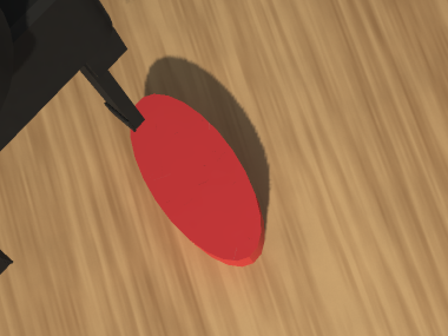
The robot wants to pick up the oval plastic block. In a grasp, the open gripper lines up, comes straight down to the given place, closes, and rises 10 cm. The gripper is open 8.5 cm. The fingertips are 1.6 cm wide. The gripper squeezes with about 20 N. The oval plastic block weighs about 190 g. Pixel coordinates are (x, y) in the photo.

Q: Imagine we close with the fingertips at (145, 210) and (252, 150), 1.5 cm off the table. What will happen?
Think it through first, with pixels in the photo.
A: Way in: clear.
The fingers overlap it by 1.8 cm from their tips.
Width at the pads: 6.1 cm
Once gripped, the pads press on it head-on.
Weight: about 190 g
Center of mass: (198, 180), 0.0 cm horizontally from the middle of where it's gripped
The pads can hold that.
Answer: It's held firmly, and lifts cleanly.
